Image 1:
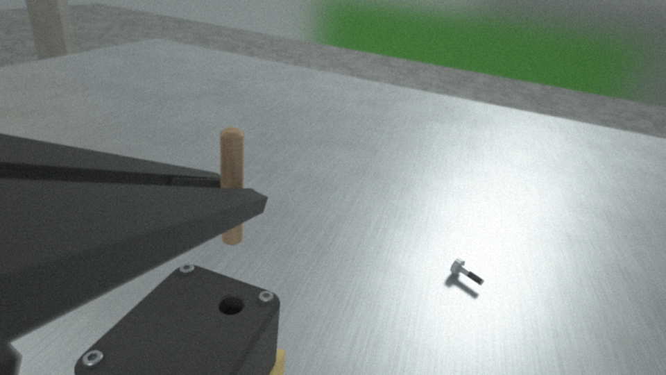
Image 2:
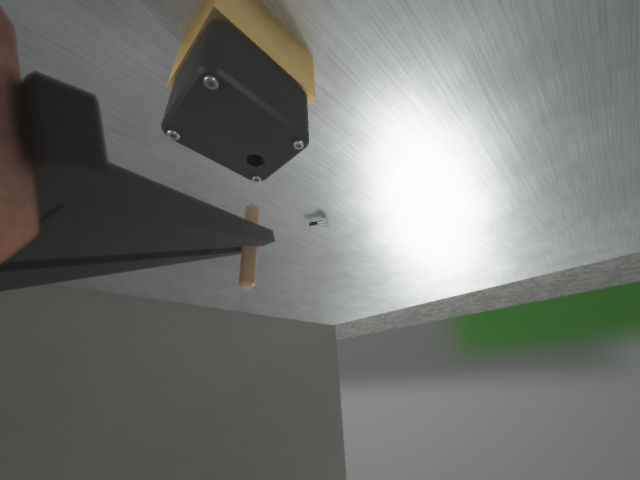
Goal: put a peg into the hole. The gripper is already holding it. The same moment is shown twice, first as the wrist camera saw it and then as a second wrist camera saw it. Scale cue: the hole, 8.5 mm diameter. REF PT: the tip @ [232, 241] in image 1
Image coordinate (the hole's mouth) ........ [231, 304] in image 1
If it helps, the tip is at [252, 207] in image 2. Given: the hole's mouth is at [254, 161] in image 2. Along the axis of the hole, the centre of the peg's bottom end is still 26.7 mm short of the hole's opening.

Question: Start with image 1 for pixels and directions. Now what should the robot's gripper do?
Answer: It's lined up and straight, so guide it straight in.
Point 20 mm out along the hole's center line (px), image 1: [231, 259]
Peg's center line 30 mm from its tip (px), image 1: [232, 155]
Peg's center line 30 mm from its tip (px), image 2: [248, 269]
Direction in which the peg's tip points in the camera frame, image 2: [-0.05, -0.89, 0.46]
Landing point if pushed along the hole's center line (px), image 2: [255, 162]
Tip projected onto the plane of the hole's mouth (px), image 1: [232, 303]
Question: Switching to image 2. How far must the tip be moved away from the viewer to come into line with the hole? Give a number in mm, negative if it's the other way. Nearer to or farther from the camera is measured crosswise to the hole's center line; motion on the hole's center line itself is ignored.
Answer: -0.4
